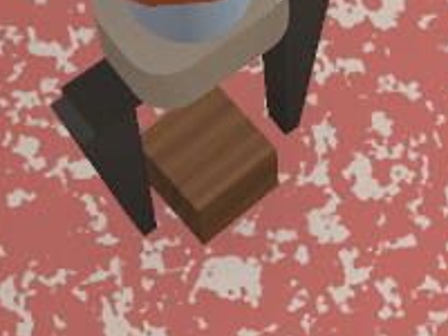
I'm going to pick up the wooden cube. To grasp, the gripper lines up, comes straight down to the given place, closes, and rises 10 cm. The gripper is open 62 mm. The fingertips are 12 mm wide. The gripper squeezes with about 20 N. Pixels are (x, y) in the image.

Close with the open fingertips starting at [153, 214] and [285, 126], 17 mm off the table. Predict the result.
It's held firmly, and lifts cleanly.
